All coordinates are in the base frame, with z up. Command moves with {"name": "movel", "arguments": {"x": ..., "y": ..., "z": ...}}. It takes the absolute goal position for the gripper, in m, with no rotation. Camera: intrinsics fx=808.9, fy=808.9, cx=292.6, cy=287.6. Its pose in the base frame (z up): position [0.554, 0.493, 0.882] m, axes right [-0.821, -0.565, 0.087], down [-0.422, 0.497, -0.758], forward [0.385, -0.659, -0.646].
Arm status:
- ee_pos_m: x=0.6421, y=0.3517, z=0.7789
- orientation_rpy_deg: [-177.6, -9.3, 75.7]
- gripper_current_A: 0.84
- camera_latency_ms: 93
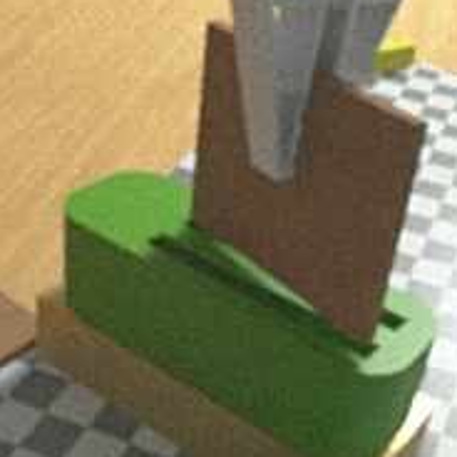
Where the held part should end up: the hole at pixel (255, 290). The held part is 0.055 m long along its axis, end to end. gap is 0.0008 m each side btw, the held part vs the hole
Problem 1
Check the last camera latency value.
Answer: 93 ms

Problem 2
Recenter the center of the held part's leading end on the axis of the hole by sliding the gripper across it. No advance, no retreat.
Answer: {"name": "movel", "arguments": {"x": 0.6435, "y": 0.3573, "z": 0.7795}}
